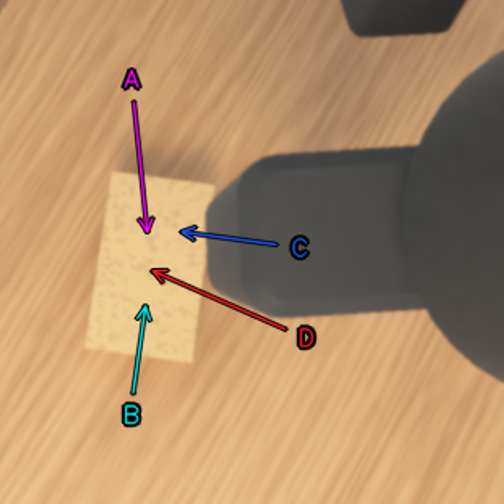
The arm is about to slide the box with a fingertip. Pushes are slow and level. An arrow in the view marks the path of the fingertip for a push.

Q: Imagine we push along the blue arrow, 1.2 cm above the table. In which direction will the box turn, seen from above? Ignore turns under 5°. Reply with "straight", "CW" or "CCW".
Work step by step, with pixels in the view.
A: The push goes from (276, 244) to (181, 231).
In the view, it goes mostly left.
The center of mass is at (151, 269).
The push's line passes above the center of mass.
Pushing left, above the center of mass, turns it counterclockwise.
Answer: CCW
